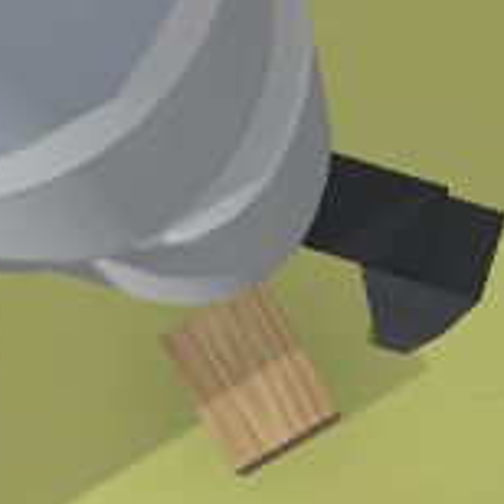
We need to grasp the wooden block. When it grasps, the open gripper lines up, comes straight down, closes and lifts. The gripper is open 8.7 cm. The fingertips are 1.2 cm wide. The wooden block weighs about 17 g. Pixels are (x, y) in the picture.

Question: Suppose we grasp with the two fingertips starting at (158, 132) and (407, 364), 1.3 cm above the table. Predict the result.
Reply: The fingers miss it, and close on air.
